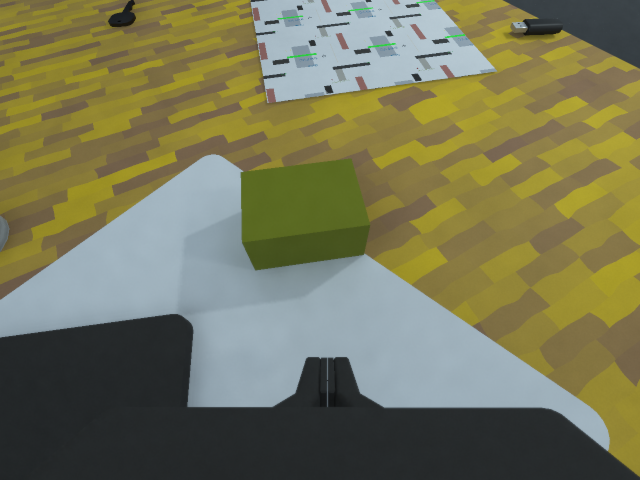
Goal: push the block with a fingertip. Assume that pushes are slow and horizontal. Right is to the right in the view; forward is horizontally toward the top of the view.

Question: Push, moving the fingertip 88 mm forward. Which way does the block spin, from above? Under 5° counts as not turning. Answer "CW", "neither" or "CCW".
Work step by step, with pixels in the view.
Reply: The push goes from (327, 369) to (324, 200).
In the view, it goes mostly up.
The center of mass is at (303, 214). Projected to the push's height, it's at (302, 203).
The push's line passes right of the center of mass.
Pushing up, right of the center of mass, turns it counterclockwise.
Answer: CCW

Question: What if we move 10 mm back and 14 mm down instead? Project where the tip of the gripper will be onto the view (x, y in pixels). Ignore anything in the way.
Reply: (327, 399)
